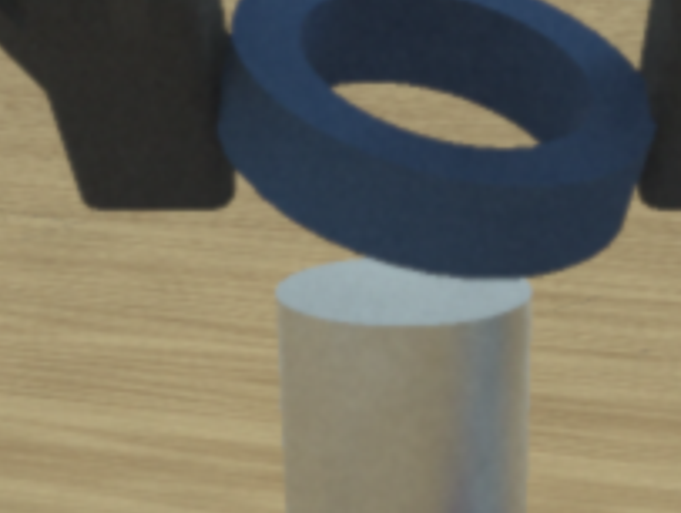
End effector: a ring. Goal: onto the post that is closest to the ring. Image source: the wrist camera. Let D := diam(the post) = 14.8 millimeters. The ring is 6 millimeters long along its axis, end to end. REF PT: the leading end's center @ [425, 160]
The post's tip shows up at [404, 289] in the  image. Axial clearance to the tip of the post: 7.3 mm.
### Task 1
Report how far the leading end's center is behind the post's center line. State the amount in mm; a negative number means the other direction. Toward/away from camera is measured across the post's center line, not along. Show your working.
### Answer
Leading end at [425, 160], post at [404, 289]
Gap along the axis ≈ 7.3 mm
Pushed straight on, it lands at [425, 292]
Its miss has a component of 2.8 px toward the viewer
Scale that way ≈ 4.68 px/mm
Offset = 2.8 / 4.68 = 0.6 mm
Answer: -0.6
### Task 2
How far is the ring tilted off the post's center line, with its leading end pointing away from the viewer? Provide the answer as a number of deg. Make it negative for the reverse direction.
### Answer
18
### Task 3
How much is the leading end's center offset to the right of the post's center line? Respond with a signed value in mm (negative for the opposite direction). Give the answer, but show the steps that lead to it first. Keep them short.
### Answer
Leading end at [425, 160], post at [404, 289]
Gap along the axis ≈ 7.3 mm
Pushed straight on, it lands at [425, 292]
Its miss has a component of 21.7 px to the right
Scale that way ≈ 17.37 px/mm
Offset = 21.7 / 17.37 = 1.2 mm
Answer: 1.2
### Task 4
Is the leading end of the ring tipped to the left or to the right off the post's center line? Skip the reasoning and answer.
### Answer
Left
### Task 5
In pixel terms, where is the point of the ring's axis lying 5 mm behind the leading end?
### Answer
[445, 76]
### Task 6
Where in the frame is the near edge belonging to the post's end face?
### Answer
[403, 325]
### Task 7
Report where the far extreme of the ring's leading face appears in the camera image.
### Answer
[437, 62]
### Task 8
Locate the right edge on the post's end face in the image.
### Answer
[531, 288]
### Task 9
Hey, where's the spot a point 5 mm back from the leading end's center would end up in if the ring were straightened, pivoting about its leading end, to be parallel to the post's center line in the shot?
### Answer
[424, 64]
